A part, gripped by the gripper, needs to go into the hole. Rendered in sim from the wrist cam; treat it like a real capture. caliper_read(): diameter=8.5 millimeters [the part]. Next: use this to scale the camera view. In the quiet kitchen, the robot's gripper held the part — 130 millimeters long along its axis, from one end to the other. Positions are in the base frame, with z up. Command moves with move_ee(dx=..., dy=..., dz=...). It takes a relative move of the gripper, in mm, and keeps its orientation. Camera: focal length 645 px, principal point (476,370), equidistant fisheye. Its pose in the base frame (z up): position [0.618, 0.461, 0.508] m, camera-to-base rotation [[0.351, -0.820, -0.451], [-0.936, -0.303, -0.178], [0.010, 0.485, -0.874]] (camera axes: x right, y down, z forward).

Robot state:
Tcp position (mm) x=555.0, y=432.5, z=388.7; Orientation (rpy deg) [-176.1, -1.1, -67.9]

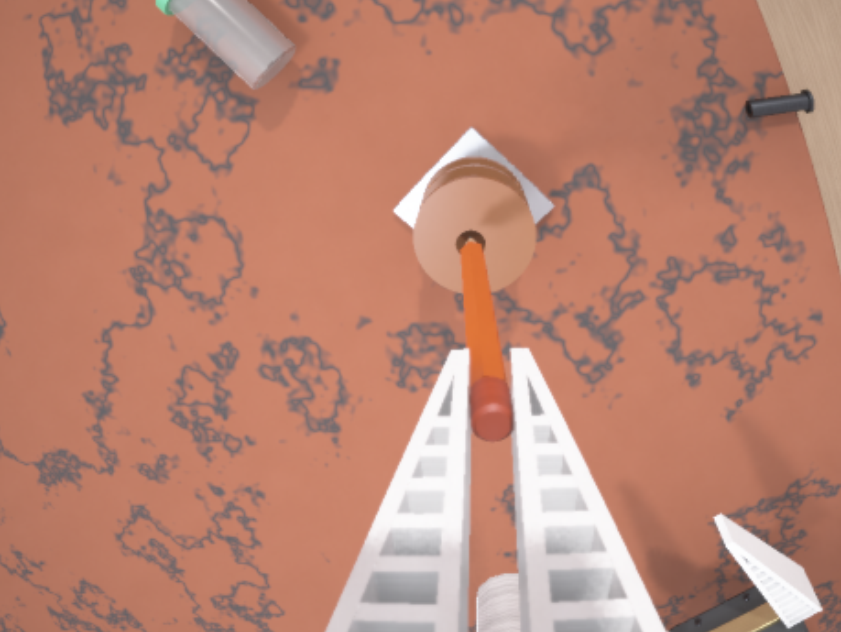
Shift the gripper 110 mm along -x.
move_ee(dx=-110.0, dy=0.0, dz=0.0)

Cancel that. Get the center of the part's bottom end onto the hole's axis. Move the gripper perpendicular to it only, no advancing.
move_ee(dx=-6.1, dy=-2.3, dz=0.0)
